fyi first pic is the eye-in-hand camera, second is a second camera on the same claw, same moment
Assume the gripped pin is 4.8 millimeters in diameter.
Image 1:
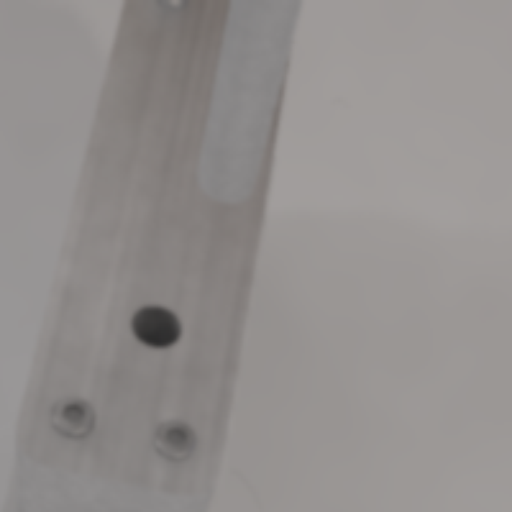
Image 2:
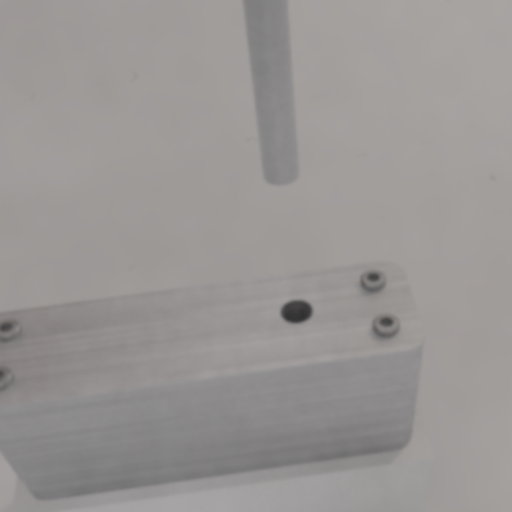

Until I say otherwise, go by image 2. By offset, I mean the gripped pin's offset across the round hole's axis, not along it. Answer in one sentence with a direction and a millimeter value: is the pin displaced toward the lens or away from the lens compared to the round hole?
It is displaced 3 mm away from the lens.
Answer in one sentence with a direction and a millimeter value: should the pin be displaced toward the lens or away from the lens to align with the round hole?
It should be displaced 3 mm toward the lens.
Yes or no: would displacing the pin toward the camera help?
Yes
